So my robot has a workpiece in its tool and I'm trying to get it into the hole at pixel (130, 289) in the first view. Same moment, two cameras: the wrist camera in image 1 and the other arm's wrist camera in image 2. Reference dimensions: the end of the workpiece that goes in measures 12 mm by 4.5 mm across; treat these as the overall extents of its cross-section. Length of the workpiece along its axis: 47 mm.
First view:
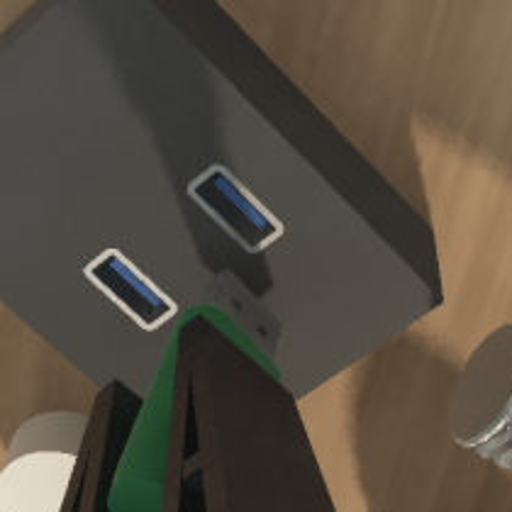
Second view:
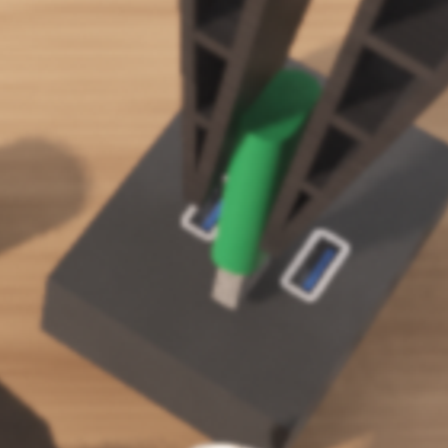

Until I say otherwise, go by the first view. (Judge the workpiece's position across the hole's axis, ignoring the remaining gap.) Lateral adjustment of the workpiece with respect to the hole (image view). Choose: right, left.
Left
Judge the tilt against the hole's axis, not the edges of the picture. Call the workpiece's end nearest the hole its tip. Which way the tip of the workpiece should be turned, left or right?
It should be turned to the left.
